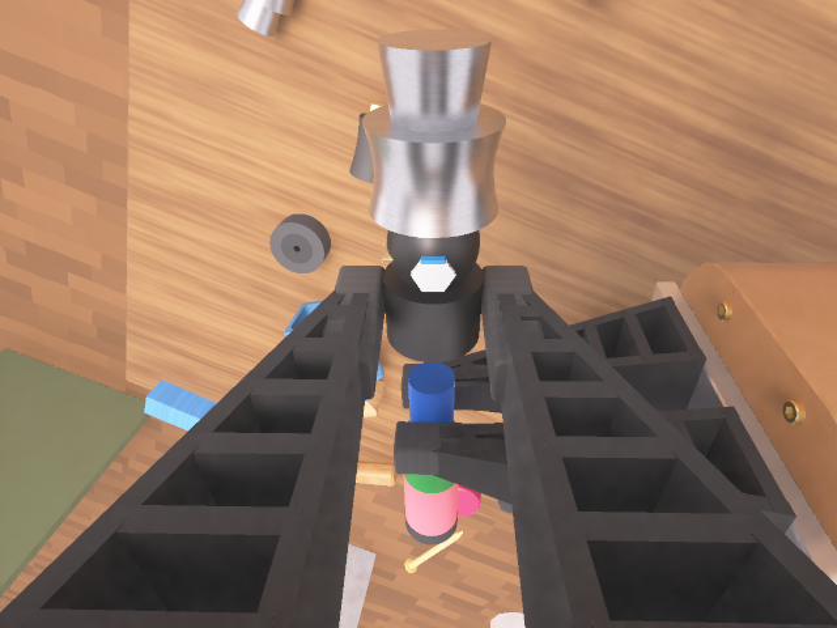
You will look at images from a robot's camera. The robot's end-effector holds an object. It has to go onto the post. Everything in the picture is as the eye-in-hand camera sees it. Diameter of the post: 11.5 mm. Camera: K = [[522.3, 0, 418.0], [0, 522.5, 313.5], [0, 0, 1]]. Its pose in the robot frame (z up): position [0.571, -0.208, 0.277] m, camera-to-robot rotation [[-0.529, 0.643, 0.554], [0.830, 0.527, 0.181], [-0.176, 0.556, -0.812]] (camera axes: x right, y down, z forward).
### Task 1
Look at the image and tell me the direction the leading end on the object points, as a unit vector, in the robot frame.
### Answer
[0.84, 0.54, -0.05]
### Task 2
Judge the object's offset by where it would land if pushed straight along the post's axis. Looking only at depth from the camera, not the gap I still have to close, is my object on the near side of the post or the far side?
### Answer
It's on the near side.
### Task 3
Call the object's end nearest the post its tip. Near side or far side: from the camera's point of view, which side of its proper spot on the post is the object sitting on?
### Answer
Near side
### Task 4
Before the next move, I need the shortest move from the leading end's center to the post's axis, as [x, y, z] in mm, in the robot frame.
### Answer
[0.3, -0.8, -3.4]
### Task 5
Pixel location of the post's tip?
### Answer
(431, 377)
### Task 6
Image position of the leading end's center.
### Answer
(433, 332)
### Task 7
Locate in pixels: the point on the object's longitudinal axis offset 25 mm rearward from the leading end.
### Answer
(433, 231)
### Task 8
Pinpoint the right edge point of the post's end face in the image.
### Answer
(455, 377)
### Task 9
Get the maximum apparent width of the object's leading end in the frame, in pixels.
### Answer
92
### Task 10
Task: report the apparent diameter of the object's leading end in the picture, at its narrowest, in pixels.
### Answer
58
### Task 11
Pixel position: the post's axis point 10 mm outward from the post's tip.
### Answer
(431, 346)
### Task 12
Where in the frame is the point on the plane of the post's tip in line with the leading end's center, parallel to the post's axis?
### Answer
(432, 387)
